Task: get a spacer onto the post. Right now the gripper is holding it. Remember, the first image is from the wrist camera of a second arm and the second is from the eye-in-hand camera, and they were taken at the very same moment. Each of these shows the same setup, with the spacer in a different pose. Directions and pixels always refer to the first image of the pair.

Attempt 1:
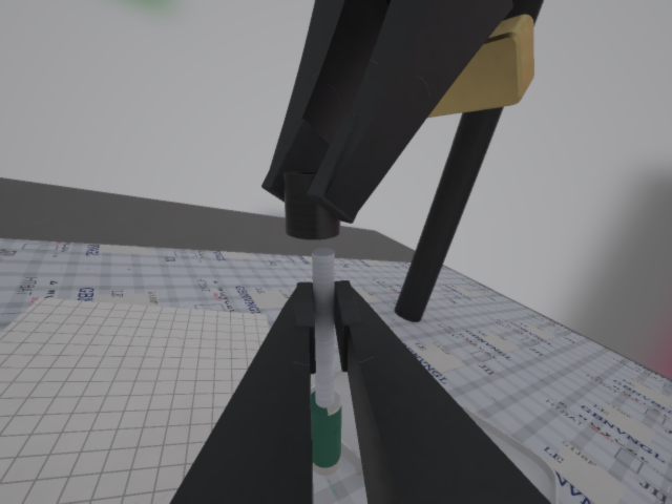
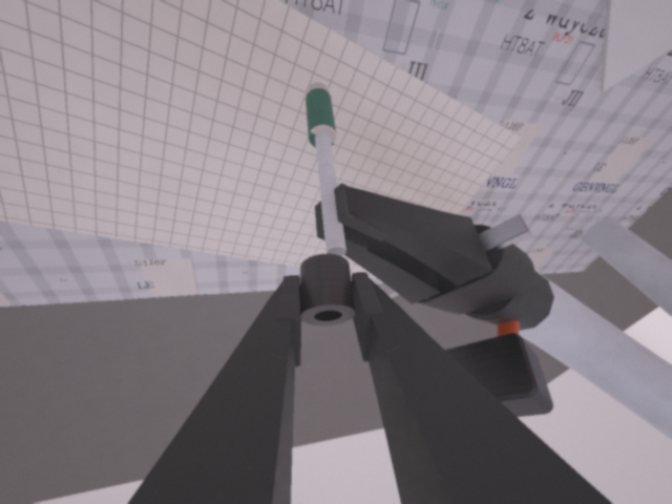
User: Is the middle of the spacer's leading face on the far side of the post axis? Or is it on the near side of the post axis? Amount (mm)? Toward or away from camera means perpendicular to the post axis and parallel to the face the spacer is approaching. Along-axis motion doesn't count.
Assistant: far side, 4 mm
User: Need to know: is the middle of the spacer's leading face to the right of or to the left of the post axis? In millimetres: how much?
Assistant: left, 3 mm
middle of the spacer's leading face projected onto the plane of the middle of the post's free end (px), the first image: (313,248)

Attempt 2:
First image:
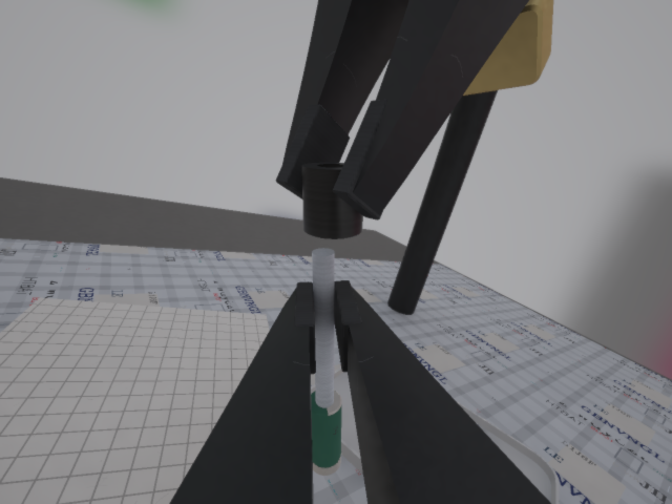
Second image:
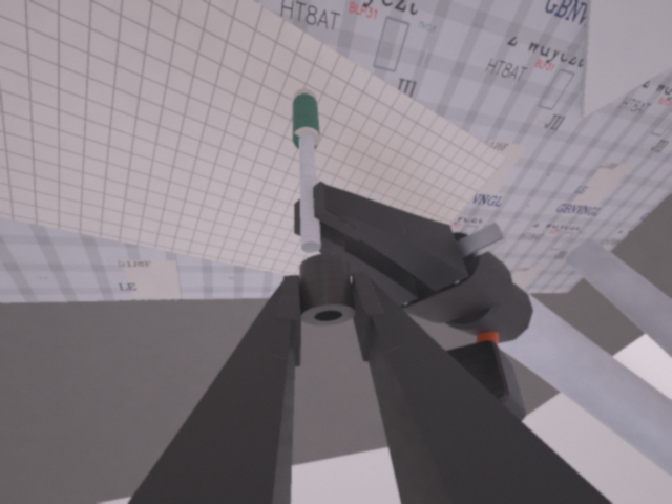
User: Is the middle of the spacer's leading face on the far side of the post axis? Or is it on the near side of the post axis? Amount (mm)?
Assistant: near side, 3 mm
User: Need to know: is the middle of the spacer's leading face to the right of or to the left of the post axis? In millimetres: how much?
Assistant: right, 3 mm
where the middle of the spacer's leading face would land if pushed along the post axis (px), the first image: (332,255)

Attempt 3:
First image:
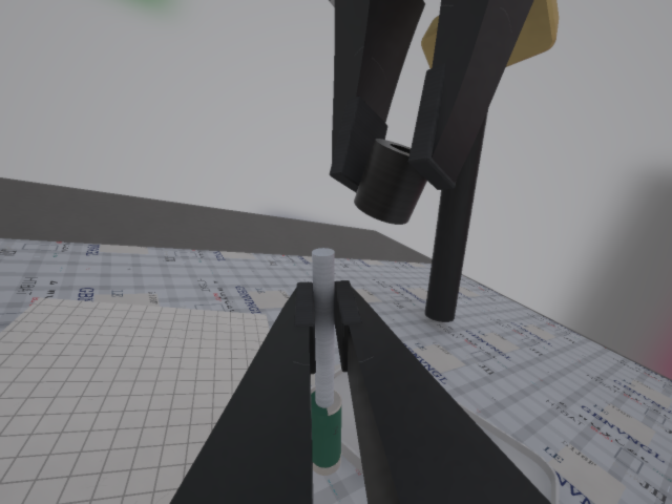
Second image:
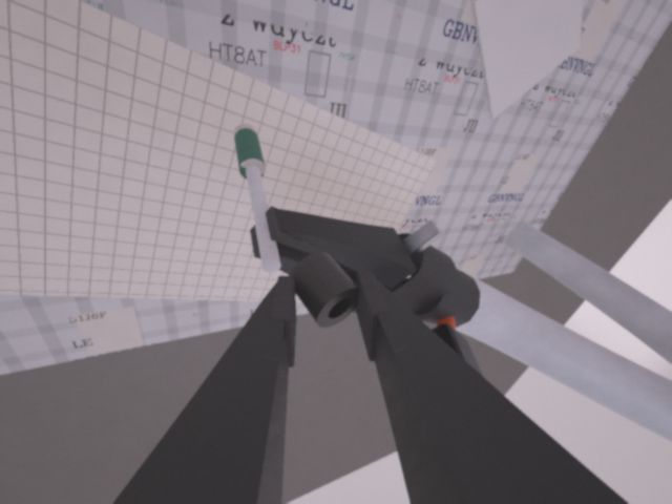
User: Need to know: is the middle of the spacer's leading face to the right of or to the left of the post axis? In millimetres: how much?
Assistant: right, 18 mm
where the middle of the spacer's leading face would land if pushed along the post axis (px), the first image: (378,252)
